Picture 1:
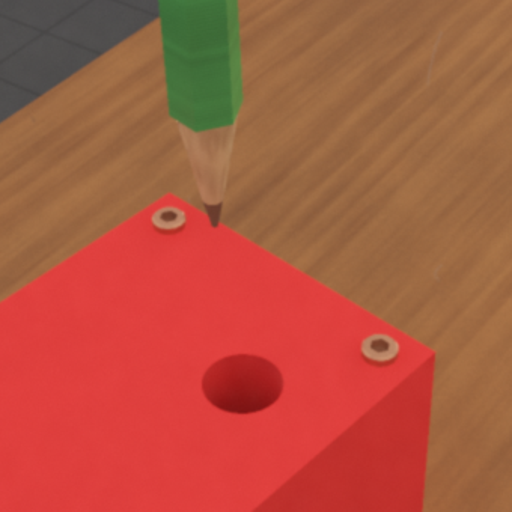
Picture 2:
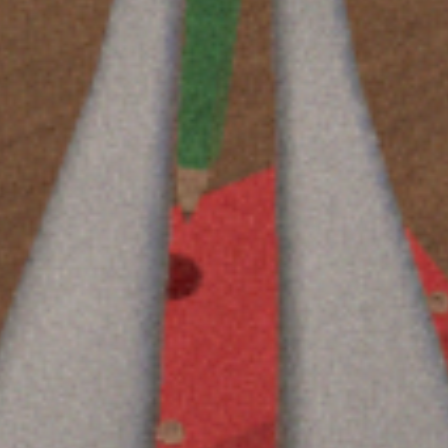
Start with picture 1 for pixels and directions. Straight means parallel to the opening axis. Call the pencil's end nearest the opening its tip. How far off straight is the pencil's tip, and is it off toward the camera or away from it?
4.4°, away from the camera
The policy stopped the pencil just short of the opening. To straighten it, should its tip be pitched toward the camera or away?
Its tip should be pitched toward the camera.
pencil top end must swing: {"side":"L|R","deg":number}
{"side":"R","deg":1.7}
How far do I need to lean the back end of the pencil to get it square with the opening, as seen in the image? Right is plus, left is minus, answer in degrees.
1.7°
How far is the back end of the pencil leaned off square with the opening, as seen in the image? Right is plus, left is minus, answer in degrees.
-1.7°
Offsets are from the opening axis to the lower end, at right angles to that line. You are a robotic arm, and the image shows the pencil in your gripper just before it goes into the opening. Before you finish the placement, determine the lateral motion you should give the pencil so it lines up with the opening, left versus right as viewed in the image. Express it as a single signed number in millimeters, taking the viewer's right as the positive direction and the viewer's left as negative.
+3 mm
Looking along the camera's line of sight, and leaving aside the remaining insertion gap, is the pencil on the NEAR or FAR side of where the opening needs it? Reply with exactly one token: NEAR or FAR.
FAR
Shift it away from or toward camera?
Toward
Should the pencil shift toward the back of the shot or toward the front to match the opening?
Toward the front
